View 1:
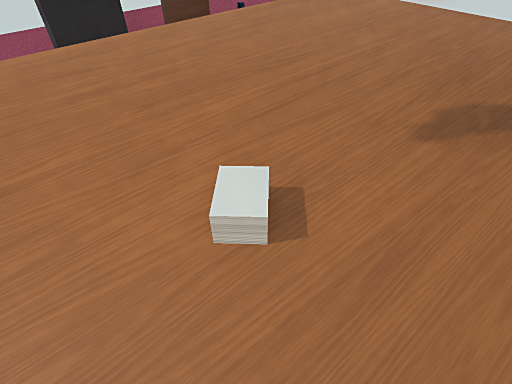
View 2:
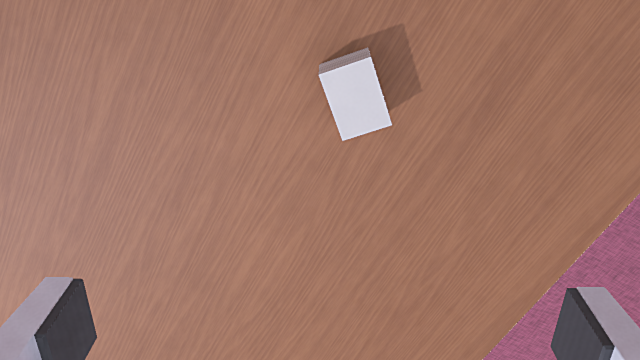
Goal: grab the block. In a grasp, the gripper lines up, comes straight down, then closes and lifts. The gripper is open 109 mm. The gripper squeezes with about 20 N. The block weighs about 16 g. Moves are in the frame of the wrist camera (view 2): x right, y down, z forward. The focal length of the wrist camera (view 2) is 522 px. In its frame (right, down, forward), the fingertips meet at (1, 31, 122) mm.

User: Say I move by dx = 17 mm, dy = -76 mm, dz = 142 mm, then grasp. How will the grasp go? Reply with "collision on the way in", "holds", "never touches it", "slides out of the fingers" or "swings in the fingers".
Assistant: holds

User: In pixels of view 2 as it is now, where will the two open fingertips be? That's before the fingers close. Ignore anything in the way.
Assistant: (247, 88) and (463, 91)
